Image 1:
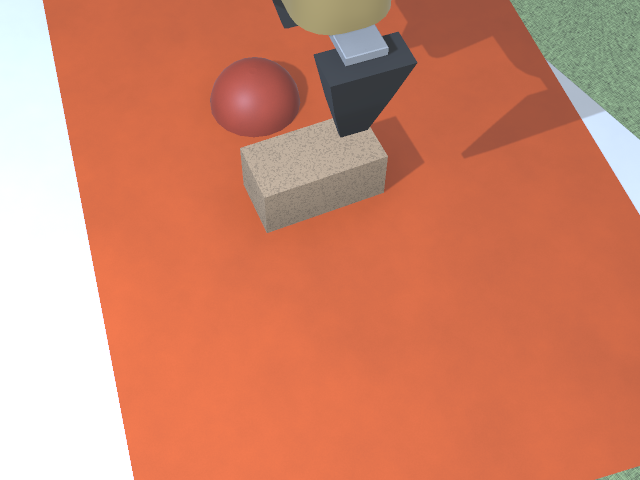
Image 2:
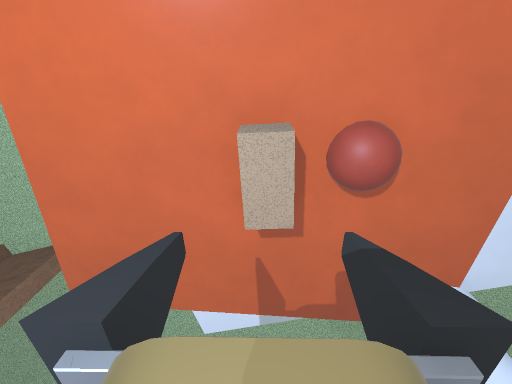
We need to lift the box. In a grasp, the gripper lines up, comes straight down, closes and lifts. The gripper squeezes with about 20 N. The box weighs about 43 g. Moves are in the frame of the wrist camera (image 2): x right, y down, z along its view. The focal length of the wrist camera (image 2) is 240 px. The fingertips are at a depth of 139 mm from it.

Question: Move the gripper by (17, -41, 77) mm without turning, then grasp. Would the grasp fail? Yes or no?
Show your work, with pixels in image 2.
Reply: Open fingertips: (227, 179) and (330, 178)
Their height above the table: 30 mm
Way in: clear.
The fingers overlap it by 11 mm from their tips.
Width at the pads: 45 mm
Once gripped, the pads press on it head-on.
Weight: about 43 g
Center of mass: (267, 176), 1 mm horizontally from the middle of where it's gripped
The pads can hold that.
Answer: No
